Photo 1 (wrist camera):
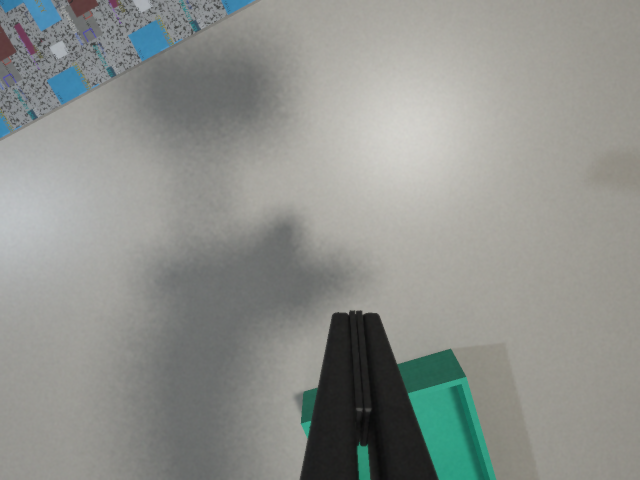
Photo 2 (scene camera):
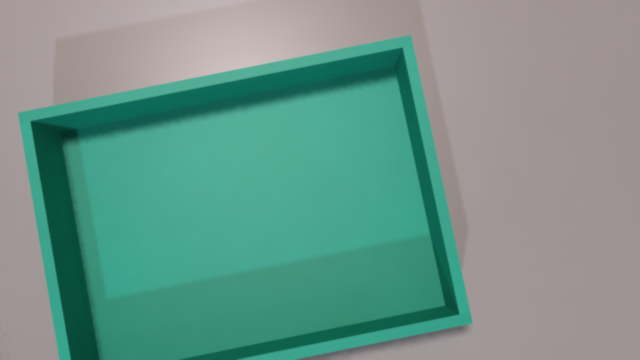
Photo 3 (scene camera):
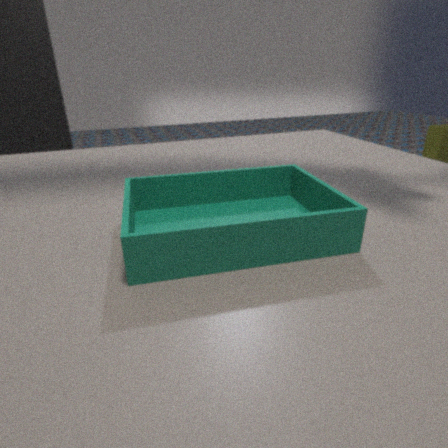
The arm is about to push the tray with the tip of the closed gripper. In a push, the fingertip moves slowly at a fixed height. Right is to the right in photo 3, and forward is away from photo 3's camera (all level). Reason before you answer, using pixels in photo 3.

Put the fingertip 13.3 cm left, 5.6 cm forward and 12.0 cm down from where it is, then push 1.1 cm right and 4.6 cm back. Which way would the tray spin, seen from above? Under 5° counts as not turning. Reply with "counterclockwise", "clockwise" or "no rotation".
Center of mass: (230, 218)
Path: (276, 181) to (296, 198)
Looking along the push, its line passes 6.6 cm left of the center of mass.
Pushing on the left turns it clockwise.
Answer: clockwise
